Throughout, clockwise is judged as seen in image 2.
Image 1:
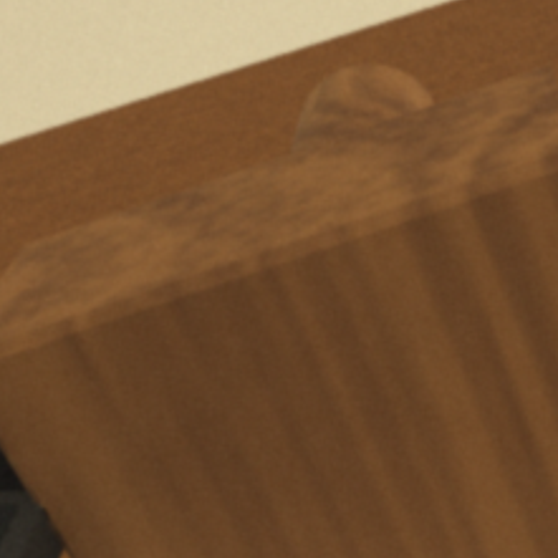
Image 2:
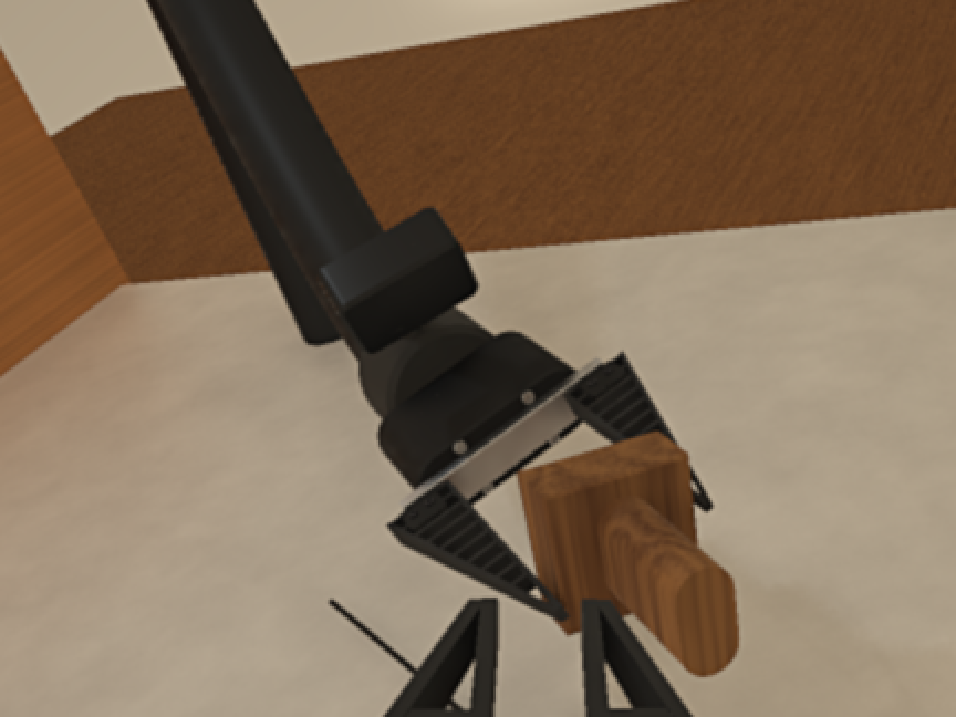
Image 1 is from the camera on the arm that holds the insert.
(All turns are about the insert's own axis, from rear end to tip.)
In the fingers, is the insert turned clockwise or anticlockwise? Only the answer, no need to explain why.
Clockwise
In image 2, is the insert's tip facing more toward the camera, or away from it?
Toward
